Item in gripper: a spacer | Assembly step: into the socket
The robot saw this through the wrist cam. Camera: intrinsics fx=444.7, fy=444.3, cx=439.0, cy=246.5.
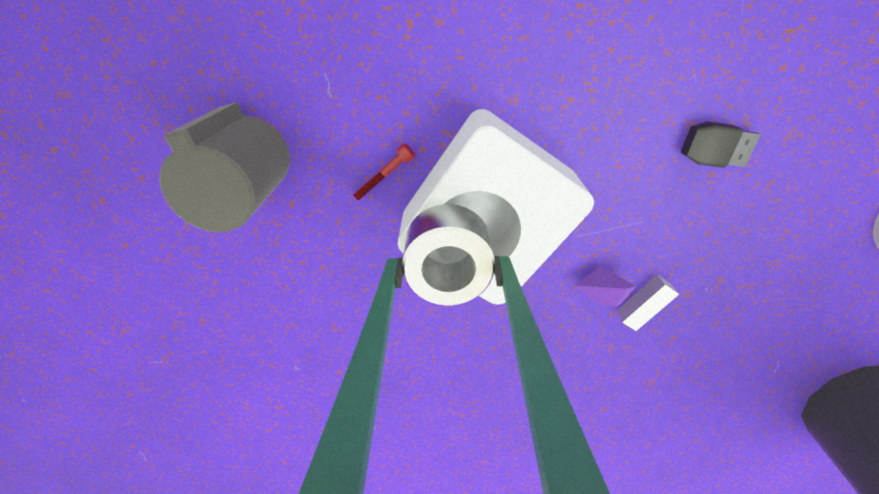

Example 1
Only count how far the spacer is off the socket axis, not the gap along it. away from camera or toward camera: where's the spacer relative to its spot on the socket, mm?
away from camera, 3.4 mm
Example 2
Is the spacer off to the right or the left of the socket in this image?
The left
